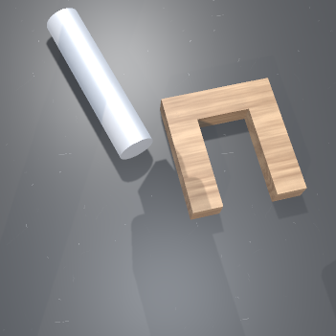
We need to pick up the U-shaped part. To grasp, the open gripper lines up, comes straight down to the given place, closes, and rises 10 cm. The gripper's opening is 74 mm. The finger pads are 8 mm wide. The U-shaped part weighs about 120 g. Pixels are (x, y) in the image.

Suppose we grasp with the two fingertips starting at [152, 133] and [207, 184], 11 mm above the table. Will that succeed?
No
